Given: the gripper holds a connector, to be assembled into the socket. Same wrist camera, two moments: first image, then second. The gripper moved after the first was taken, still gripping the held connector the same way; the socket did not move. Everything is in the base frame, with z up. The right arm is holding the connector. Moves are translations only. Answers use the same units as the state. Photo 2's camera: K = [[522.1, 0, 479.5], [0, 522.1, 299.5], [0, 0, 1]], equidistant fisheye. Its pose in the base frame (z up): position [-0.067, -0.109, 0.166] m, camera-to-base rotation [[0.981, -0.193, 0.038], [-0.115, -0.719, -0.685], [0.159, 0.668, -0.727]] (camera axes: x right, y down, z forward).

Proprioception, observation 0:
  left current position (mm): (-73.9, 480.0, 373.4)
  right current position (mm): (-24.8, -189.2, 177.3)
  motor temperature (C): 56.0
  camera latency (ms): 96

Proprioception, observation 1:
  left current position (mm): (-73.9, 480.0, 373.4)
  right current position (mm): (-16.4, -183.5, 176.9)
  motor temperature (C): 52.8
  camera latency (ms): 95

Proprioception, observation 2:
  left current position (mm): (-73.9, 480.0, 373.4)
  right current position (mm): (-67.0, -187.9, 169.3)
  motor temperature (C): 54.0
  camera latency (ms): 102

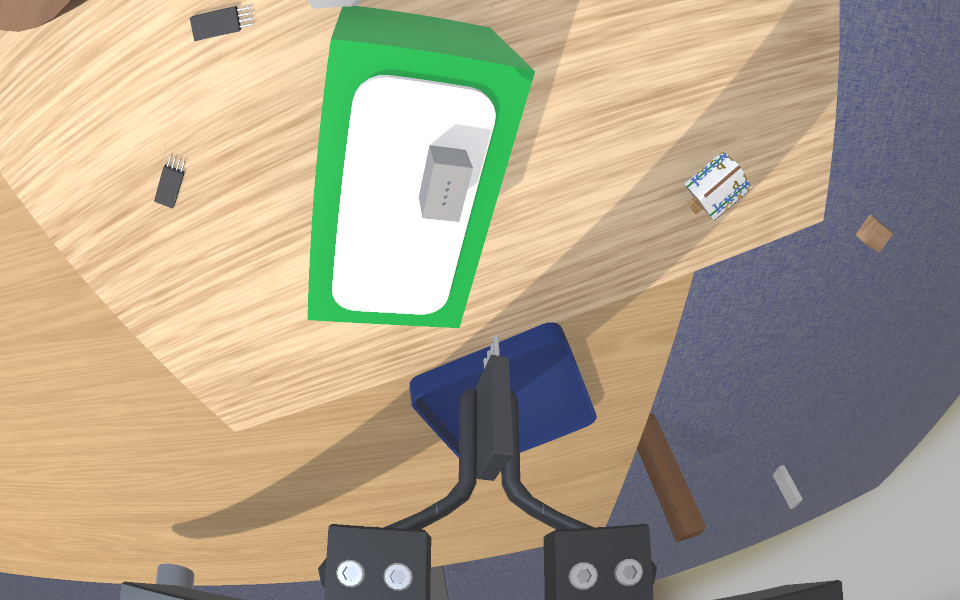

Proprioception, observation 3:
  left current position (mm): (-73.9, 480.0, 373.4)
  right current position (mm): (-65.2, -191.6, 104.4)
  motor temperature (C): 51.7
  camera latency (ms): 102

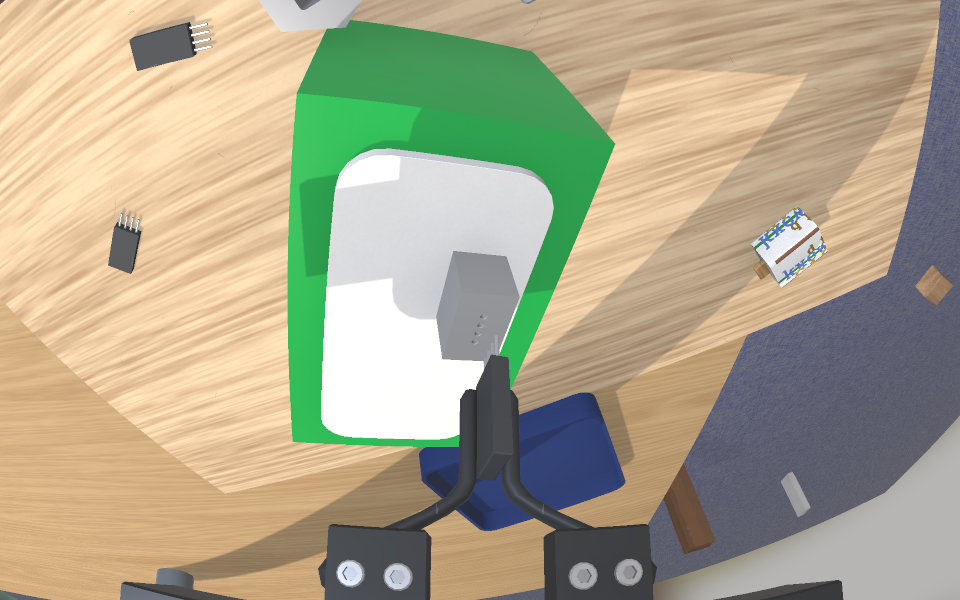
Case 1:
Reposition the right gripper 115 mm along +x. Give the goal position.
(49.8, -191.6, 104.4)
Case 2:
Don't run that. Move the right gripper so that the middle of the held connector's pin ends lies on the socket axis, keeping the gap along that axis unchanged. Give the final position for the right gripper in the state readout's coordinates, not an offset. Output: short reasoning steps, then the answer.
Now at (-65.2, -191.6, 104.4)
Move by (-1.5, 0.7, 0.0)
x: -65.2 - 1.5 = -66.7
y: -191.6 + 0.7 = -190.9
z: 104.4 + 0.0 = 104.4
Answer: (-66.7, -190.9, 104.4)
